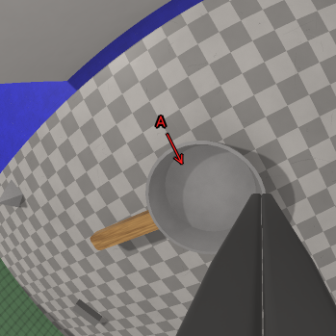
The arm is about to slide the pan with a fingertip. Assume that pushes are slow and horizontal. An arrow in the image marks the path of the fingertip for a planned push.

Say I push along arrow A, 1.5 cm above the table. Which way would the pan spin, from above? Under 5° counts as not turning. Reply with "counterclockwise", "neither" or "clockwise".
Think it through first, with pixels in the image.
The push goes from (167, 134) to (181, 163).
In the image, it goes mostly down.
The center of mass is at (200, 196).
The push's line passes through the center of mass.
Pushing down, through the center of mass, slides it with almost no turn.
Answer: neither
